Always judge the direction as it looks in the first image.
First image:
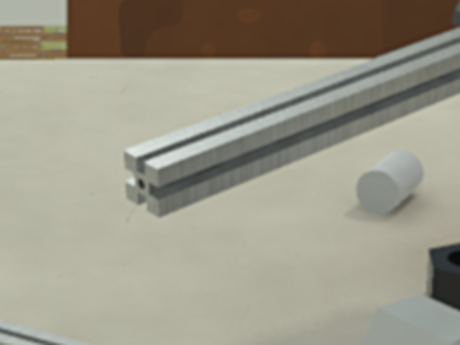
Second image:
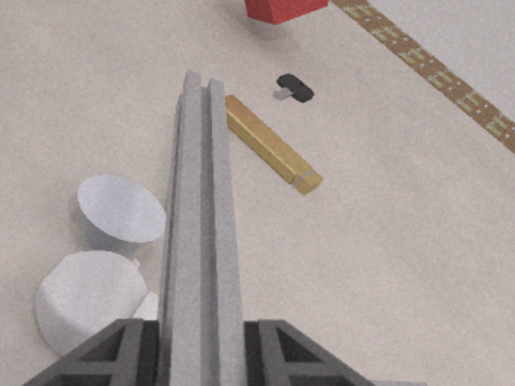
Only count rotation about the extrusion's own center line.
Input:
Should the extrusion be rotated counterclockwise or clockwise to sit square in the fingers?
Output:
Clockwise
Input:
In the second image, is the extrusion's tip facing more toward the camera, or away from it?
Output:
Away
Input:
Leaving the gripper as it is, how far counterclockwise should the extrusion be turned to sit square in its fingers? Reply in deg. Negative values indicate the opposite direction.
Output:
-19
